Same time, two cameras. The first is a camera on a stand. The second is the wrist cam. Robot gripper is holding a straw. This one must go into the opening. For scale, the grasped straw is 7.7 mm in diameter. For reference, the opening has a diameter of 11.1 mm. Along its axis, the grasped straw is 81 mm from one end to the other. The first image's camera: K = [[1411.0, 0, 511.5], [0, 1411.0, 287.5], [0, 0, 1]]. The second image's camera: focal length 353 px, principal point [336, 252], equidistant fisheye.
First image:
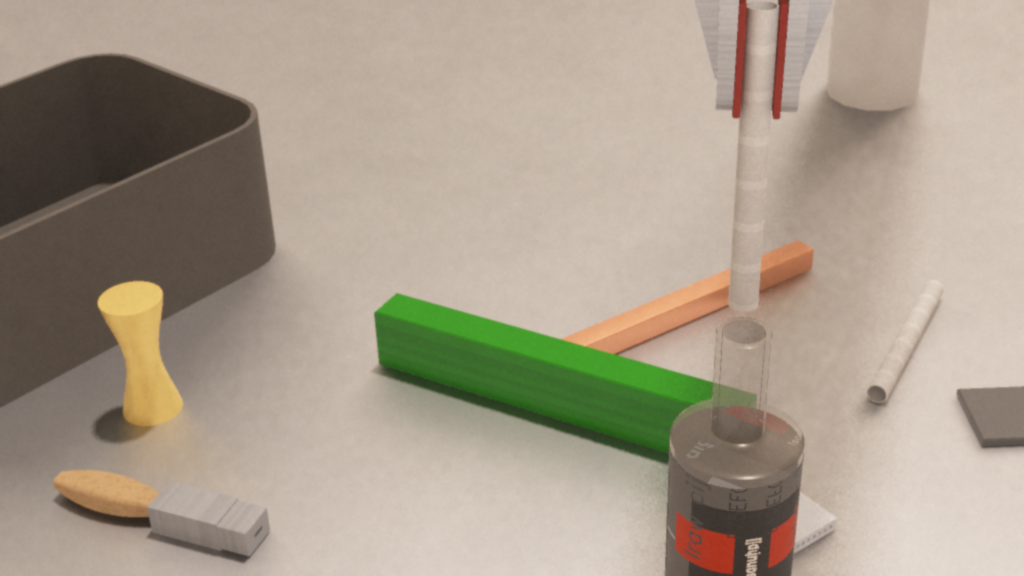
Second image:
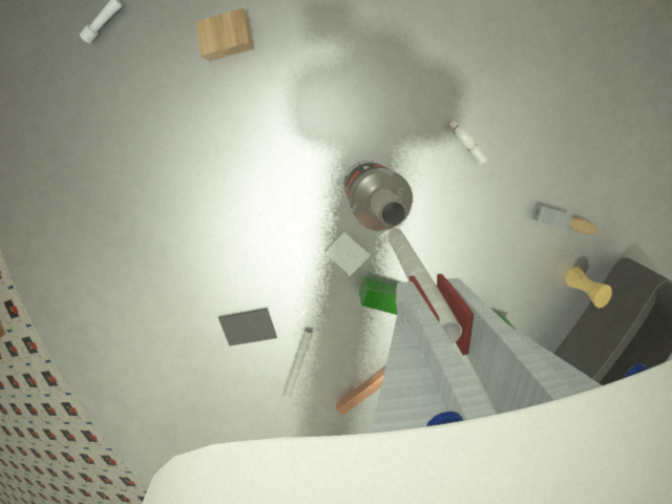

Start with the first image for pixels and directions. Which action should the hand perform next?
Swing the straw's rear end 3° closer to the camera, pivoting on its tip. Shift the straw 10.1 mm closer to the camera. Then slide it straight in.
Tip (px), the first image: [743, 304]
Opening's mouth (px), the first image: [744, 331]
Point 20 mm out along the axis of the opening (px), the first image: [748, 265]
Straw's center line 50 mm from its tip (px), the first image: [754, 126]
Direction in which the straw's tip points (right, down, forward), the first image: [0.02, 0.88, 0.48]
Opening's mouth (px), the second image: [393, 213]
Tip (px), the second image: [395, 235]
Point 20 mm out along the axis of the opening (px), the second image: [402, 223]
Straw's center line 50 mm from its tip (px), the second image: [421, 283]
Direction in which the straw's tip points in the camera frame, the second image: [-0.03, -0.37, 0.93]
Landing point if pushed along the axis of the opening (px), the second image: [394, 234]
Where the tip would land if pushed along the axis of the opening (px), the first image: [742, 310]
